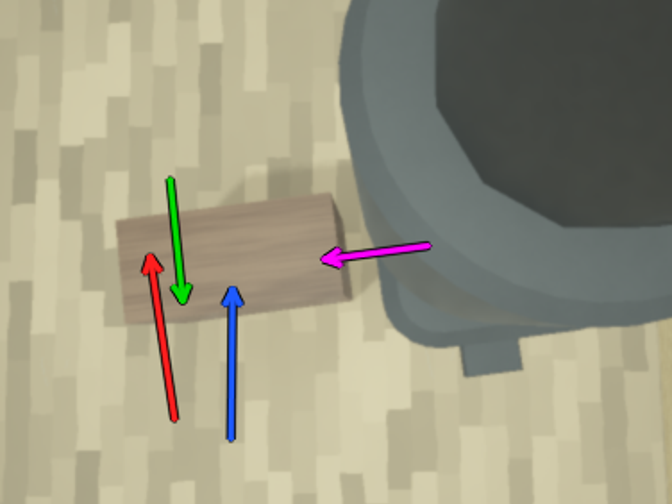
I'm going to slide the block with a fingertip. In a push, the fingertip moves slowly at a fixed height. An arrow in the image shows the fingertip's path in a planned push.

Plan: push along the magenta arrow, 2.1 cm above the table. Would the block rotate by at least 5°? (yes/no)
no
